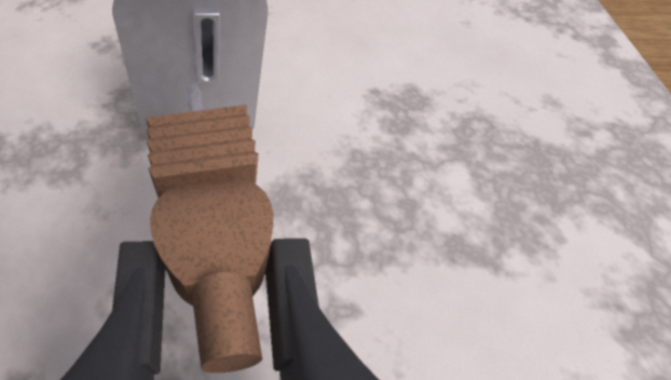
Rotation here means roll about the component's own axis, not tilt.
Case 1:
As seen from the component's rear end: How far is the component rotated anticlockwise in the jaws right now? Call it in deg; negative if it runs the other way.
2
